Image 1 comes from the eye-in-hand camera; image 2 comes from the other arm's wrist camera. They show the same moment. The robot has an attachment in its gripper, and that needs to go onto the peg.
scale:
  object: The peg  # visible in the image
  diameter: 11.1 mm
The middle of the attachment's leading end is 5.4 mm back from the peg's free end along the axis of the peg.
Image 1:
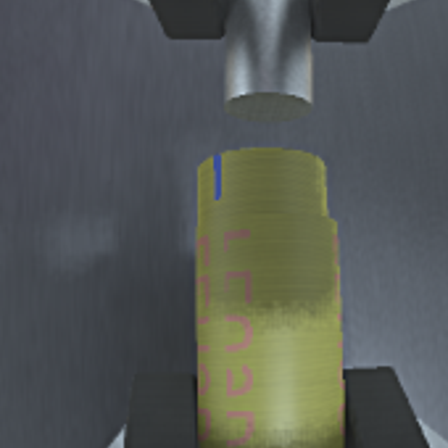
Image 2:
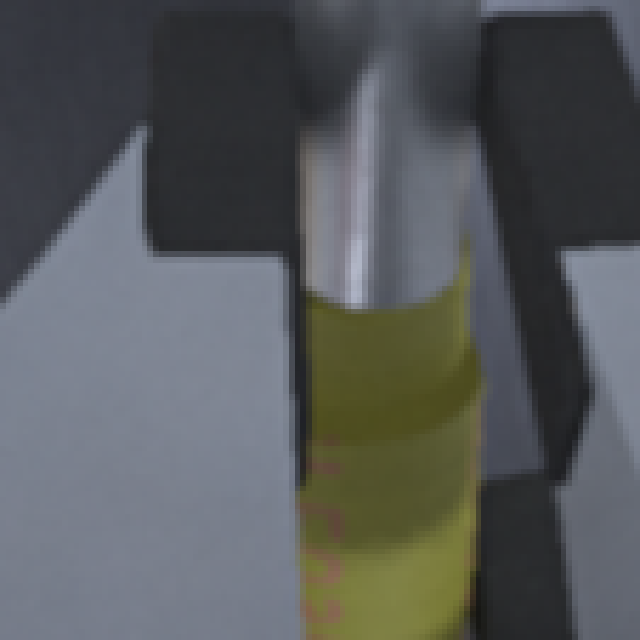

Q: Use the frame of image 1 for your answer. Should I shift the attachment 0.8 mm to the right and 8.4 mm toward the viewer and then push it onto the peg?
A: Not yet. Swing the attachment's rear end 3° to the left and 2° away from the viewer, pivoting on its leading end. Then make that move, and guide it straight on.
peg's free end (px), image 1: [268, 108]
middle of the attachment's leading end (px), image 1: [261, 167]
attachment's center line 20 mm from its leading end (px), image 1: [265, 317]
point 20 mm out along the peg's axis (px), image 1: [265, 270]
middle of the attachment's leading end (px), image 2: [350, 241]
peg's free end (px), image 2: [375, 253]
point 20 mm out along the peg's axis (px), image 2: [360, 462]
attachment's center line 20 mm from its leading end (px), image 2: [352, 440]
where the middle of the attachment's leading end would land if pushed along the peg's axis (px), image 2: [353, 181]
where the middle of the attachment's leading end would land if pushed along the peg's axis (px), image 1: [261, 129]
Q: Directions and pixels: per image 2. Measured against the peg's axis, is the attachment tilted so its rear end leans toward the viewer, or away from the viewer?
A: toward
